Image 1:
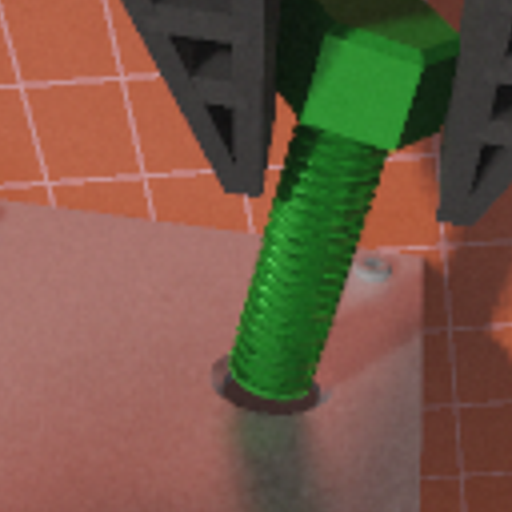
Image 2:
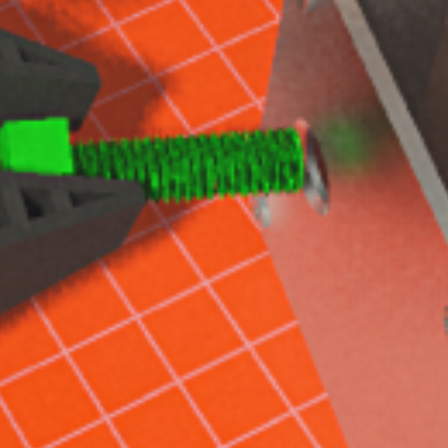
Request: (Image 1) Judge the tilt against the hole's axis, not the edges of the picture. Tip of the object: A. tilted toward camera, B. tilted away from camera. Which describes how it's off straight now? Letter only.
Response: B
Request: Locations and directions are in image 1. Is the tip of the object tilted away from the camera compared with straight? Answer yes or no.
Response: yes
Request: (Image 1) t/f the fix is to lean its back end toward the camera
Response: false
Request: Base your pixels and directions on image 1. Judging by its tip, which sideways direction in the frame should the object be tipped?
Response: Right
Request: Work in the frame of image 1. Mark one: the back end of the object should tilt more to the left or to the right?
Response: left
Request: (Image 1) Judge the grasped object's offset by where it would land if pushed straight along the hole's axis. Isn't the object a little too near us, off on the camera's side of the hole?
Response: Yes
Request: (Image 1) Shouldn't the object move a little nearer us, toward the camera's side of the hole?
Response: No
